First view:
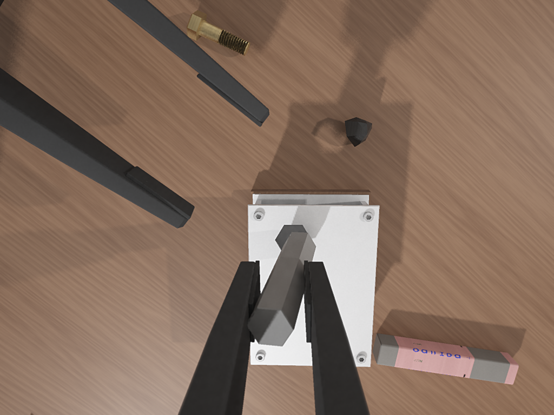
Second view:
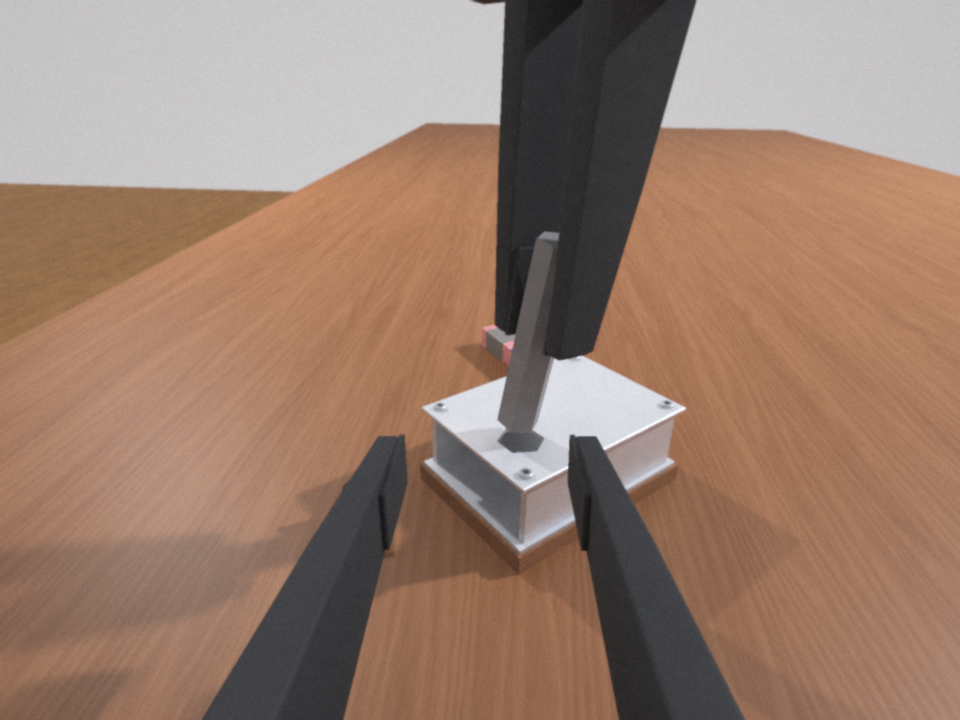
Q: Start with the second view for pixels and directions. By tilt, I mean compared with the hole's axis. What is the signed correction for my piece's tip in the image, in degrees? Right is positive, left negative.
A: 9°
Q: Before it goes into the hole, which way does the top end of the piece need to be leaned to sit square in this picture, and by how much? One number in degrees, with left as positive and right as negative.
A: 9°
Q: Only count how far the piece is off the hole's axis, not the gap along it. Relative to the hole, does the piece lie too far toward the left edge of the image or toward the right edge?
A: It lies too far toward the left edge.
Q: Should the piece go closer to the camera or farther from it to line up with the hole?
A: Closer
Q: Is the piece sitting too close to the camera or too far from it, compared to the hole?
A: Too far
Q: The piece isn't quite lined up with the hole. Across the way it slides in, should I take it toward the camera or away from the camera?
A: toward
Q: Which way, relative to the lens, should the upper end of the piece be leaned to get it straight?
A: Away from the lens
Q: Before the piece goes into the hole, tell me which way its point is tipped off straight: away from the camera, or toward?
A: Away
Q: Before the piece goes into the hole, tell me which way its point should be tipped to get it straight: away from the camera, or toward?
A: Toward
